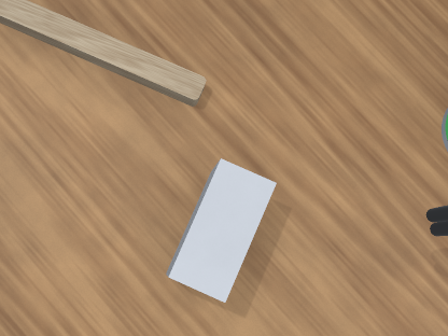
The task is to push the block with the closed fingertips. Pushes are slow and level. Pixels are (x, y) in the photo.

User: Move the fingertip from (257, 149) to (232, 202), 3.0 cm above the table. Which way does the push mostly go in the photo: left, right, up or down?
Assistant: down

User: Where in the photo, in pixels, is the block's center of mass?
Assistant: (217, 231)

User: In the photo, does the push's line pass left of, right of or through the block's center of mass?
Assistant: Through it

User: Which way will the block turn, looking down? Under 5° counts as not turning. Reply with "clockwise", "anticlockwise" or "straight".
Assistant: straight
